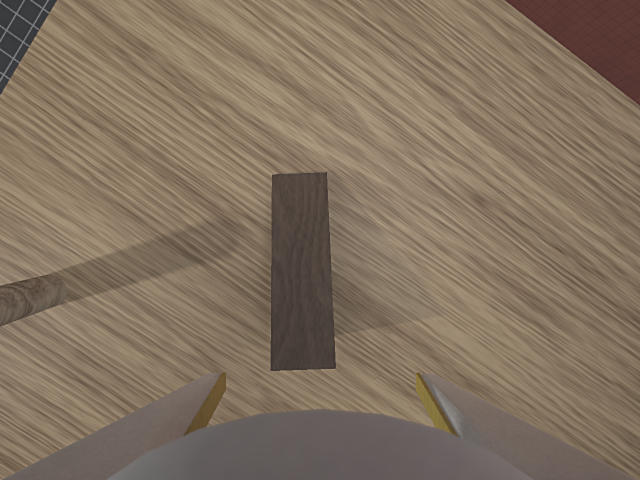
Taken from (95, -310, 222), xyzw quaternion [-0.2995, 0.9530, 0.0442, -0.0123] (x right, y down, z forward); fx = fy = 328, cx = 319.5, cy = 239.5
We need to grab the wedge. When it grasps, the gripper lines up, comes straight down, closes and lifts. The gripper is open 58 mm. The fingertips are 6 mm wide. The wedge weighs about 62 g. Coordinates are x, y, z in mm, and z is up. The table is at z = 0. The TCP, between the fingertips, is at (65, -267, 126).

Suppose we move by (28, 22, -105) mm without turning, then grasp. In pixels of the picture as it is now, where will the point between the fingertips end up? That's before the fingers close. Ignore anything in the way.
(264, 296)

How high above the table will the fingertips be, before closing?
21 mm

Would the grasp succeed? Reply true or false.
false
